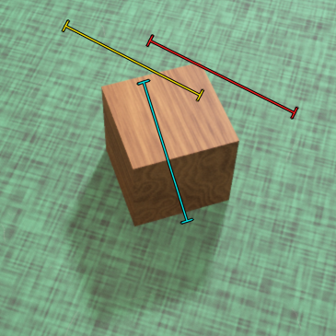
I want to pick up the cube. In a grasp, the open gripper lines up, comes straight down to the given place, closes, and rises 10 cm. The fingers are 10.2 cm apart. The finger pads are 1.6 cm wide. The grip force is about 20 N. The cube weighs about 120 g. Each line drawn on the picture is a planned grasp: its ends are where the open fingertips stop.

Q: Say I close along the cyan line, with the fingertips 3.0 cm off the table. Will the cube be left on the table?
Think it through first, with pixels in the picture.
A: Open fingertips: (143, 82) and (187, 221)
Way in: clear.
The fingers overlap it by 3.0 cm from their tips.
Width at the pads: 6.0 cm
Once gripped, the pads press on it about 5° from head-on.
Weight: about 120 g
Center of mass: (167, 144), 0.2 cm horizontally from the middle of where it's gripped
The pads can hold that.
Answer: No
